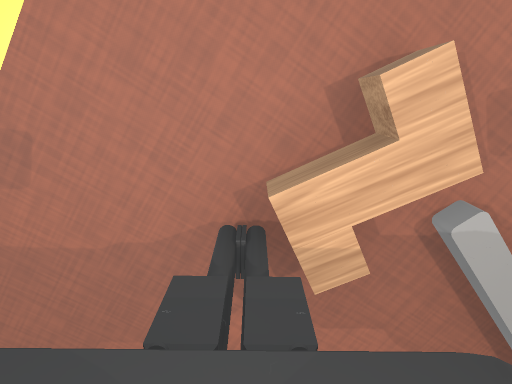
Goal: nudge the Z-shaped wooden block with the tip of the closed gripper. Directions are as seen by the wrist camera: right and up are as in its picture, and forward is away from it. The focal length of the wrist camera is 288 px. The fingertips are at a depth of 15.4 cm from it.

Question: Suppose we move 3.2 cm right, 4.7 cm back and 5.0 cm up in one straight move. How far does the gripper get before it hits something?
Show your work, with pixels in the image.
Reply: Path of the gripper's tip: (242, 242) to (321, 129)
Height above the table: 1.1 cm to 4.0 cm
After 1.5 cm, a finger hits the Z-shaped wooden block at (279, 221).
Answer: About 1.5 cm

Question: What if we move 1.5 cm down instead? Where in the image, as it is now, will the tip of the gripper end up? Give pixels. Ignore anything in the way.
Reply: (242, 270)
